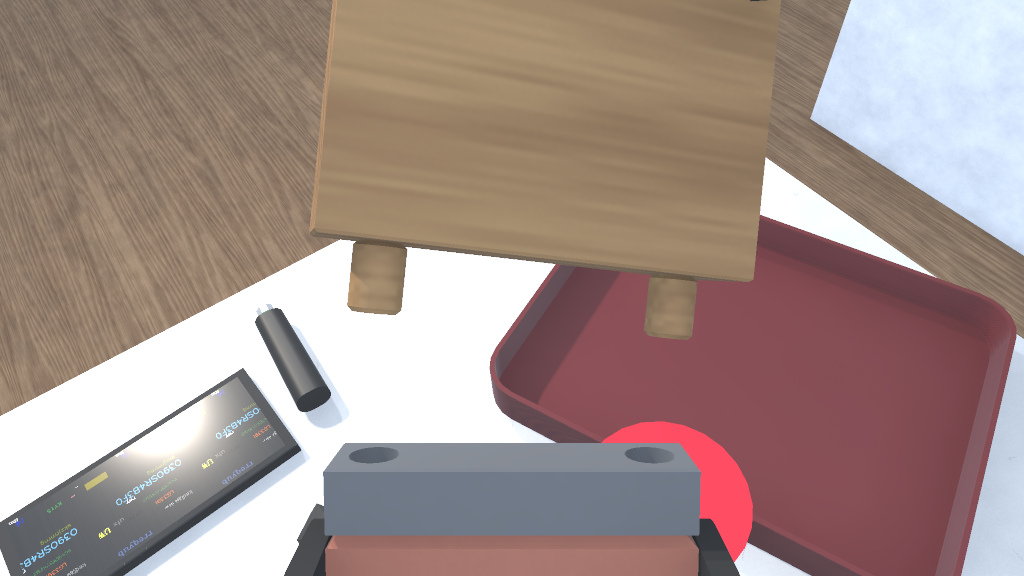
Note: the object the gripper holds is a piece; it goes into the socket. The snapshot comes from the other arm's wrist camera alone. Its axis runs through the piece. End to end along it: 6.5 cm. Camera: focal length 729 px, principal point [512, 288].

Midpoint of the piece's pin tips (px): [530, 325]
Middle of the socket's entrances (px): [511, 454]
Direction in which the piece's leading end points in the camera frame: [-0.10, 1.00, 0.00]
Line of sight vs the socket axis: 71 deg
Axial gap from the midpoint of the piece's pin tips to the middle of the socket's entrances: 21 mm
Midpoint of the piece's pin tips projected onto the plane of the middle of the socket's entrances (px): [529, 480]
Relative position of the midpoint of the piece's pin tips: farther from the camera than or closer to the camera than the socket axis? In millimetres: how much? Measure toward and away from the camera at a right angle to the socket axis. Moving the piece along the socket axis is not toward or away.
10 mm closer
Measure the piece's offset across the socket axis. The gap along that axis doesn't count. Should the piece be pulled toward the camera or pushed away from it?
pushed
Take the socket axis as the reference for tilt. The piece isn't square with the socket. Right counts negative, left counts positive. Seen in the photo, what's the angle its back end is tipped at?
-6°
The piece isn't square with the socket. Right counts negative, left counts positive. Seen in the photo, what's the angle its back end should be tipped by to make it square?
6°
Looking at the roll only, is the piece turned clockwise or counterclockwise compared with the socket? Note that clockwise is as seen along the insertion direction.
Counterclockwise
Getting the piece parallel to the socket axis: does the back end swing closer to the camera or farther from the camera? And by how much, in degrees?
6 deg closer
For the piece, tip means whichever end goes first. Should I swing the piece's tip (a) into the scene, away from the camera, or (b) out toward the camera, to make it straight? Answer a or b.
a
